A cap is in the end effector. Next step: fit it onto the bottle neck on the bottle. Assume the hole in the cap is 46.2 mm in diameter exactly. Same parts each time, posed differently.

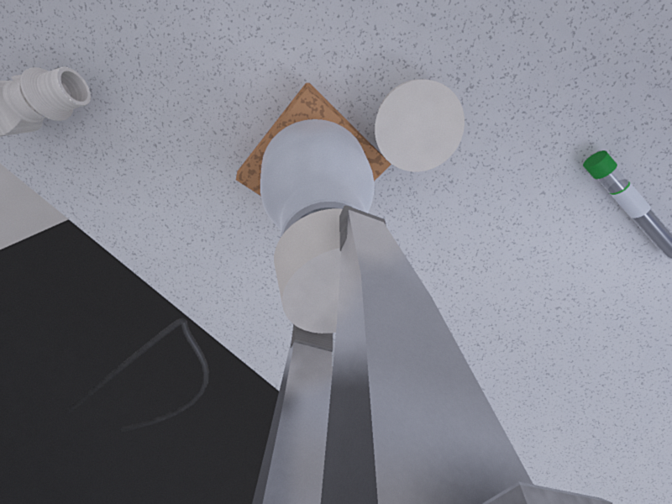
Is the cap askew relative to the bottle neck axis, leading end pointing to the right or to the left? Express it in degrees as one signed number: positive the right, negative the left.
-7.3

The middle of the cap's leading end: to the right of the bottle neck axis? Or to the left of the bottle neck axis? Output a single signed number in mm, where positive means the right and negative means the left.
-0.7

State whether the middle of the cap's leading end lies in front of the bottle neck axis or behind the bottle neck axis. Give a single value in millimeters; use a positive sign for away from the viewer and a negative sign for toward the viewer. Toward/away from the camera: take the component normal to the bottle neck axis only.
-2.6
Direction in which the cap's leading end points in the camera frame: [-0.26, -0.63, 0.74]

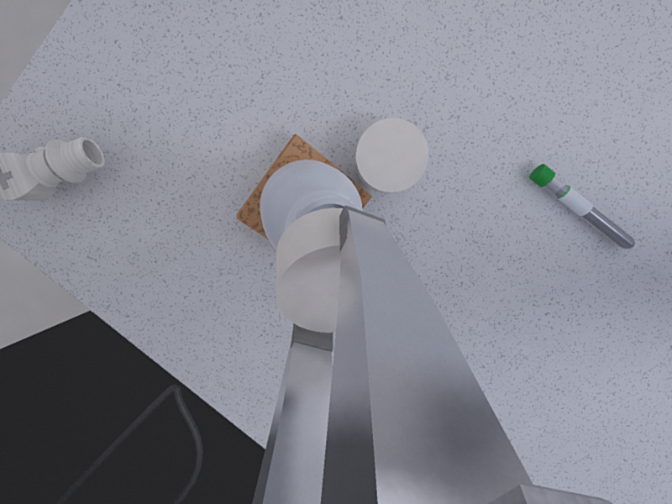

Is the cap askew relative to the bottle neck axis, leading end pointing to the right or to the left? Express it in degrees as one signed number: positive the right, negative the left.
6.1

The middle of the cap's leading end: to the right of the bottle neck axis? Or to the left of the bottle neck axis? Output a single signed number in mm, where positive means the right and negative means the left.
-7.2

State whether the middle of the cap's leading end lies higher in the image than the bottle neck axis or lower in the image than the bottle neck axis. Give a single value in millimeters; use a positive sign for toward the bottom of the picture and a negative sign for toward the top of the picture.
-2.4
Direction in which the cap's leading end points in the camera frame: [-0.13, -0.63, 0.77]

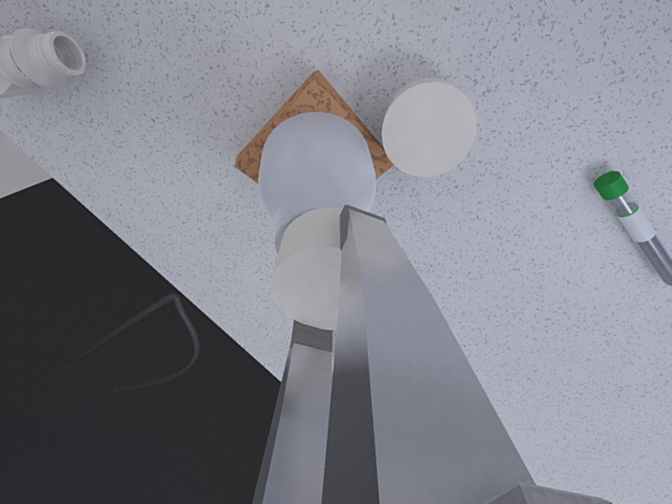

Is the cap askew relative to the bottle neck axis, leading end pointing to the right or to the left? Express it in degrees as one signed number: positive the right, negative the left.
6.8

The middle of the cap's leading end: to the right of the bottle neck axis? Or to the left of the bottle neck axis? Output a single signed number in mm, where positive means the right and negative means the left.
6.4

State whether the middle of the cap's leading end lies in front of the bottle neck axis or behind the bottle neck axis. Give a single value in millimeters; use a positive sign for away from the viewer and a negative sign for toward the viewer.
-4.5
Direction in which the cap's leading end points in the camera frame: [0.05, -0.66, 0.75]

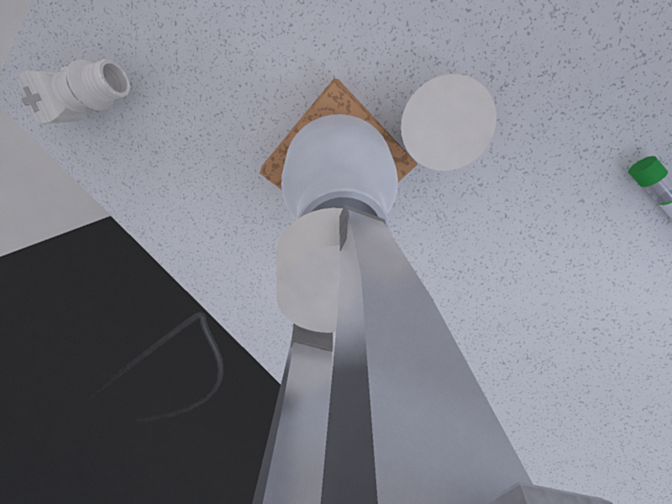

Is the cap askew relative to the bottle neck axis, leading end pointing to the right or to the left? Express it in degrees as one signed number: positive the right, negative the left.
-5.8

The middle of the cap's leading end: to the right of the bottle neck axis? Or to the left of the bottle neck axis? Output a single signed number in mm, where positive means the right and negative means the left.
-6.2

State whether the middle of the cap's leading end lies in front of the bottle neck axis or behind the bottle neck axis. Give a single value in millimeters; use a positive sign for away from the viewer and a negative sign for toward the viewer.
4.2
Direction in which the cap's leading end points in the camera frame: [-0.13, -0.63, 0.77]

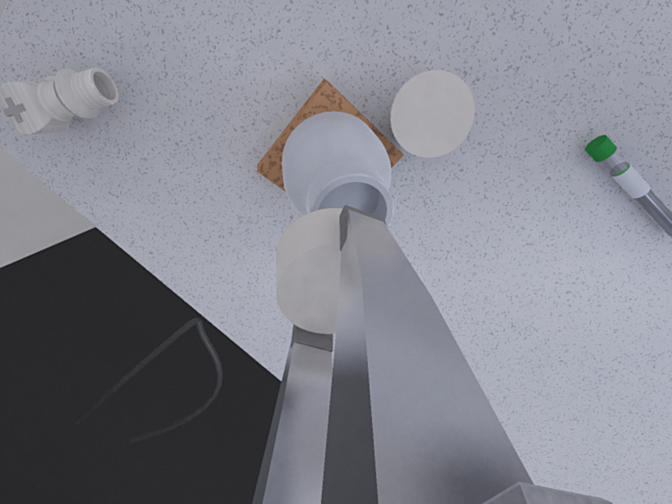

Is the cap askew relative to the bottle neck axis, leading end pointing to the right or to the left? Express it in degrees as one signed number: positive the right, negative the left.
1.4

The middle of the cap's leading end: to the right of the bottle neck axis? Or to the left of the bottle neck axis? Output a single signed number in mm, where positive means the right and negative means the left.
-16.4

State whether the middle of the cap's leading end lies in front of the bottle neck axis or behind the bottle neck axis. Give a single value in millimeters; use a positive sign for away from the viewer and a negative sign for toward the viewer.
0.5
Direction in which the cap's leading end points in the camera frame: [-0.14, -0.59, 0.80]

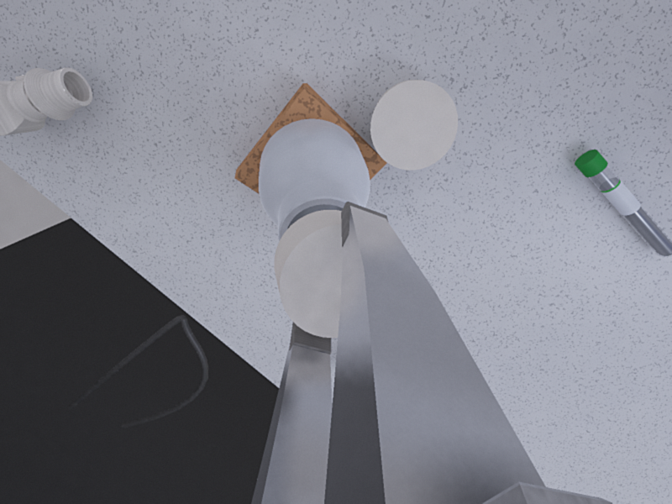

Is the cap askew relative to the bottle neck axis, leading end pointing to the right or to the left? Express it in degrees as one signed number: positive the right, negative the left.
-9.3

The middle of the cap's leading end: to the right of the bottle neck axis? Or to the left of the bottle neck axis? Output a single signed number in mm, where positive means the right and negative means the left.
0.1

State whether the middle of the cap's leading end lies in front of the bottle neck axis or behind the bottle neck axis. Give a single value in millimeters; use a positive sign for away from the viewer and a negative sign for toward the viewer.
0.4
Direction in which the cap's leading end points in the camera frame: [-0.24, -0.32, 0.92]

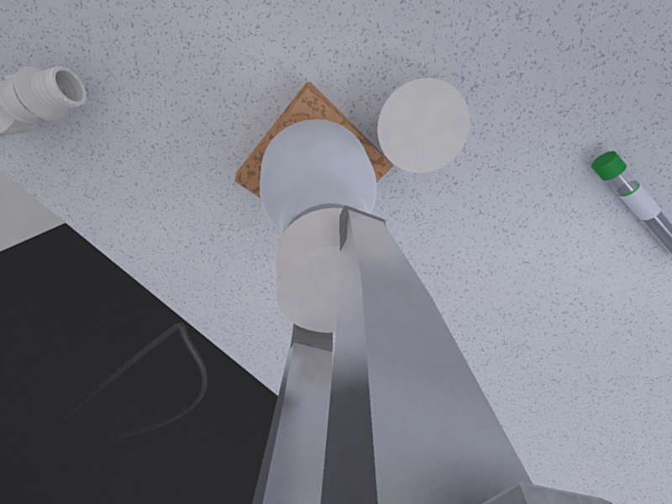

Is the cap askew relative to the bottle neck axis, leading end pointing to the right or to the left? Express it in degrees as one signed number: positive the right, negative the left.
0.0

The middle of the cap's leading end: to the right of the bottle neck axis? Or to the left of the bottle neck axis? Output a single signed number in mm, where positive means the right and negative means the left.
0.2

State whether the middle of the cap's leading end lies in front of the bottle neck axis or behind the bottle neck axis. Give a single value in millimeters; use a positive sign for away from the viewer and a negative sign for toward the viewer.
0.0
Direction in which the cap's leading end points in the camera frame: [-0.13, -0.63, 0.77]

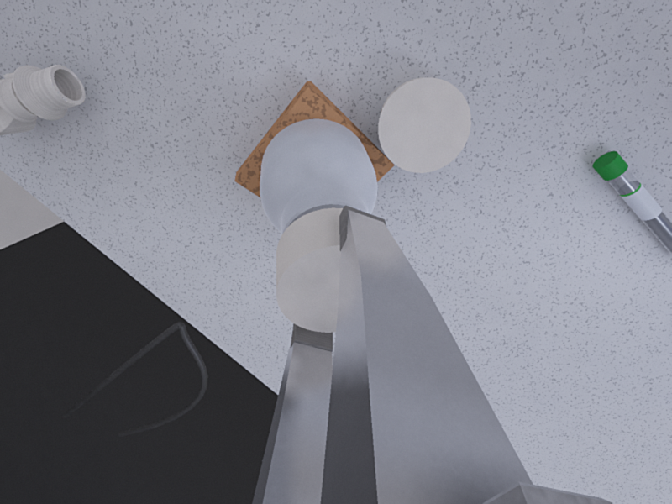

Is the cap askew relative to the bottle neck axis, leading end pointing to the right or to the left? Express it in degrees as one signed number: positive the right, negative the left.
0.0

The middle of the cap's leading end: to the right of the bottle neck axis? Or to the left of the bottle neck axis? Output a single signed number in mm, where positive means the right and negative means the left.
0.0

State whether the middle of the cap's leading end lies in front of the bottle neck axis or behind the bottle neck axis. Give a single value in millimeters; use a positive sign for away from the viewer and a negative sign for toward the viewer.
0.0
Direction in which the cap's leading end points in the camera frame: [-0.13, -0.63, 0.77]
